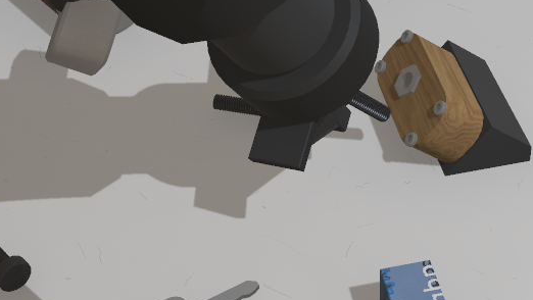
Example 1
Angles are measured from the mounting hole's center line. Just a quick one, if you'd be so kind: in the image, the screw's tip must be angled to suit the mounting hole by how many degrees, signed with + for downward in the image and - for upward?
-3°
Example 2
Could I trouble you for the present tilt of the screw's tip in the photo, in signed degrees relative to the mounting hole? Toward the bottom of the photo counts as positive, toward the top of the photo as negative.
+3°
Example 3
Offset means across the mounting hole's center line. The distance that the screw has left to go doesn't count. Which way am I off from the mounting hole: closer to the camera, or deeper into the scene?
Closer to the camera.
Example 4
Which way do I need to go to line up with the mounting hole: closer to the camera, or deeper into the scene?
Deeper into the scene.
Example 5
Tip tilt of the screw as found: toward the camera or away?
As found, the tip is tilted 8° away from the camera.
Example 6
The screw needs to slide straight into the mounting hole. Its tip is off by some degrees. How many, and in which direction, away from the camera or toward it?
8 degrees, away from the camera.
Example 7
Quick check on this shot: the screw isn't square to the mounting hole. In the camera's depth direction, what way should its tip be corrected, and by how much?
Toward the camera, 8°
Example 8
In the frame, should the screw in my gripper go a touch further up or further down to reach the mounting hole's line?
up
